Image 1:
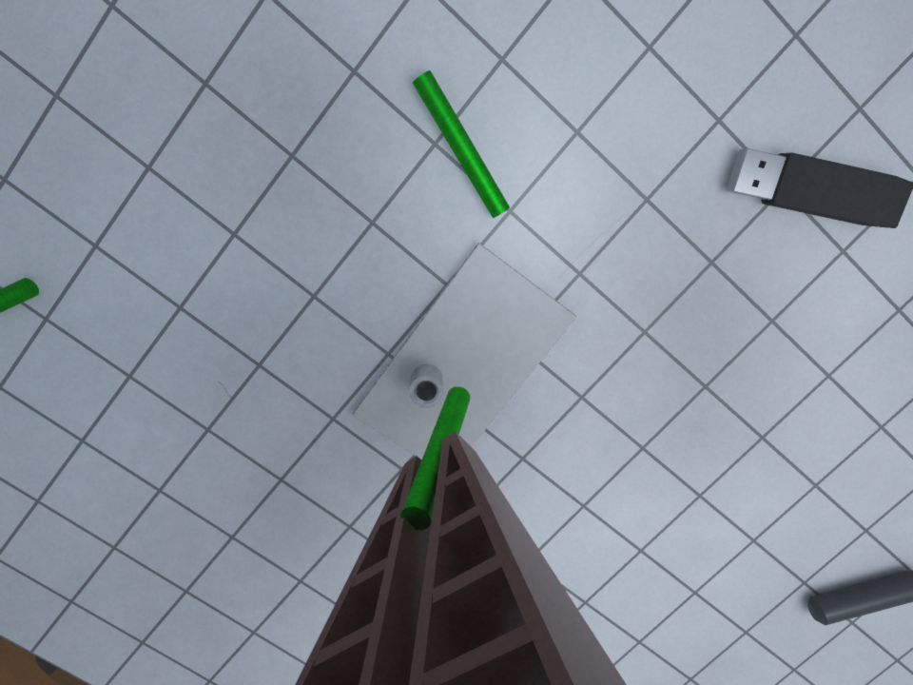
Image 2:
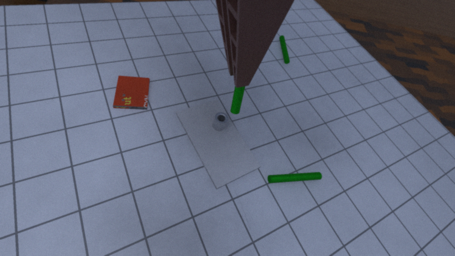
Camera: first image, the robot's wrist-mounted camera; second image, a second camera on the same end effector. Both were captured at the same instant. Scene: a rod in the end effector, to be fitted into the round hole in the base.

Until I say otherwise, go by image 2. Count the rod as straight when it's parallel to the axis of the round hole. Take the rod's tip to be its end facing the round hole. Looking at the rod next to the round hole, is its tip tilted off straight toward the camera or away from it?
Its tip is tilted off toward the camera.
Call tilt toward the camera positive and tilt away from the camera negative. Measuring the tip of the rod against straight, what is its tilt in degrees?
+14°
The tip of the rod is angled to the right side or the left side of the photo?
It is angled to the right side.
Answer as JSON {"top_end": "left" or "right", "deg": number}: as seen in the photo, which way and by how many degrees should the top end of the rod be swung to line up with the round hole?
{"top_end": "right", "deg": 9}
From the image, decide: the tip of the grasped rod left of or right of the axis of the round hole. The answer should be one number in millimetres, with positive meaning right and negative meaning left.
6.9
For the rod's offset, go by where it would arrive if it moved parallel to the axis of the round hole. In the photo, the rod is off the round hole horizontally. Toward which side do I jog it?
The left side
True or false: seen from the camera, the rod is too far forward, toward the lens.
True
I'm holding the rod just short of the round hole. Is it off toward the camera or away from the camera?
It's off toward the camera.
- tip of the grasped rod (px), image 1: (458, 396)
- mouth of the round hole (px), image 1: (426, 392)
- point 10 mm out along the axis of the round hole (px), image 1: (425, 405)
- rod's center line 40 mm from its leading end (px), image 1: (419, 509)
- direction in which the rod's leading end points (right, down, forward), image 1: [0.19, -0.45, 0.87]
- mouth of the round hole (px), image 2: (221, 117)
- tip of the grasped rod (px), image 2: (234, 111)
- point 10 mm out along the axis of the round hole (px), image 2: (224, 109)
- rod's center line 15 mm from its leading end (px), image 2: (239, 90)
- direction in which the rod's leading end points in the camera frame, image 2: [-0.13, 0.73, 0.67]
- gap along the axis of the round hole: 23.3 mm
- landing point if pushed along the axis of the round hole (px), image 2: (226, 130)
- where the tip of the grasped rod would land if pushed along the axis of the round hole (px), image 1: (456, 366)
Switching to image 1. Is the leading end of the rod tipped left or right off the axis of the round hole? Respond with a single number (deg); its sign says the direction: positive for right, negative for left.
13
